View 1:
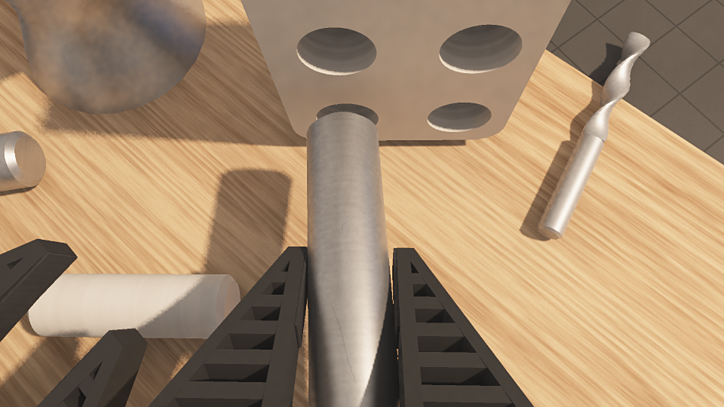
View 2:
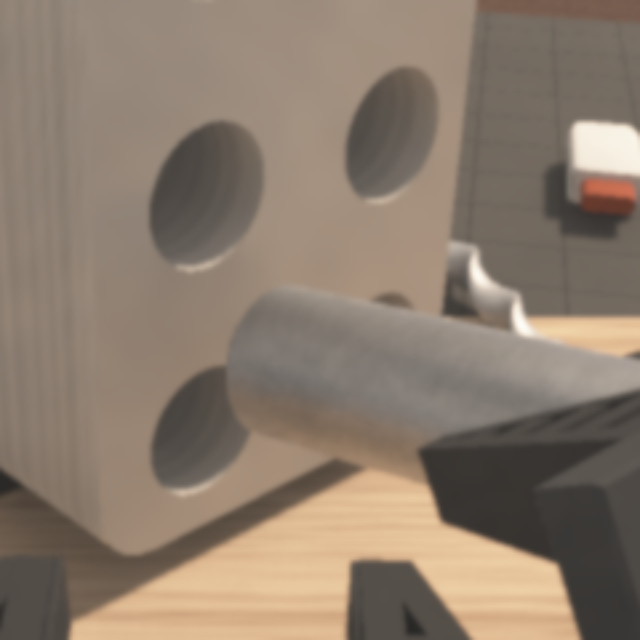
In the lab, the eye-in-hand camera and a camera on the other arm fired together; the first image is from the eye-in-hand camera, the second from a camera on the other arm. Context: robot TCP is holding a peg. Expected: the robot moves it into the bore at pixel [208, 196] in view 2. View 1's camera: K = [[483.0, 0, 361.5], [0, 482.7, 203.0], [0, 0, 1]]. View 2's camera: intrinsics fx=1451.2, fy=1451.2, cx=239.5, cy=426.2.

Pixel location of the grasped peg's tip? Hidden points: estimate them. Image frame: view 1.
(342, 129)
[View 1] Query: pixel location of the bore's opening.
(336, 53)
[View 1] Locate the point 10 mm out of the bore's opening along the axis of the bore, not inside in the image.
(335, 87)
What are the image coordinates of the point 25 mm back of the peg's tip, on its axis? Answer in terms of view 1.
(345, 207)
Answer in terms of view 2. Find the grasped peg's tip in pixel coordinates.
(267, 357)
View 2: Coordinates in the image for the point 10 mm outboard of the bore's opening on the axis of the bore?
(260, 220)
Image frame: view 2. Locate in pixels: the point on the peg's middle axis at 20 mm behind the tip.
(386, 388)
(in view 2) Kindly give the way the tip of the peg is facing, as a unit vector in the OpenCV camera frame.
[-0.73, -0.23, 0.64]
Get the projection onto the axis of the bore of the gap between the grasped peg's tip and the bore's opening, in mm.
12.2
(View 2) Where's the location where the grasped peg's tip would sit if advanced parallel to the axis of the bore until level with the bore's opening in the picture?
(206, 324)
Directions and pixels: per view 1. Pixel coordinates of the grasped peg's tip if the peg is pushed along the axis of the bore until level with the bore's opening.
(343, 91)
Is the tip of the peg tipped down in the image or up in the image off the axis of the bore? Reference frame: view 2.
Down
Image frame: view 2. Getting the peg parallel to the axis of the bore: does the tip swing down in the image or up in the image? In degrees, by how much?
10.5 degrees up
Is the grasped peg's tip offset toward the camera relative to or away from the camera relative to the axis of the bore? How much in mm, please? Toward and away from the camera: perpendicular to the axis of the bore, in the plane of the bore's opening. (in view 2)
11.0 mm away
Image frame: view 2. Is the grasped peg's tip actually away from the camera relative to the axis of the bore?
Yes
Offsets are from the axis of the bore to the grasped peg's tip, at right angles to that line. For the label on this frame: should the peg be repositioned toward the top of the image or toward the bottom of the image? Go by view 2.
Top
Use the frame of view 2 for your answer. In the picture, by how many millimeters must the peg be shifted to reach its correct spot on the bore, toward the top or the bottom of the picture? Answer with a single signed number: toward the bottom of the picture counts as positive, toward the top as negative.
-15.6 mm
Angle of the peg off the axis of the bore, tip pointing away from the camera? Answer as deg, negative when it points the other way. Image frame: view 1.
10.0
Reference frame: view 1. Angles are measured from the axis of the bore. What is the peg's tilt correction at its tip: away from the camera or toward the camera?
The tip needs 10.0° toward the camera.
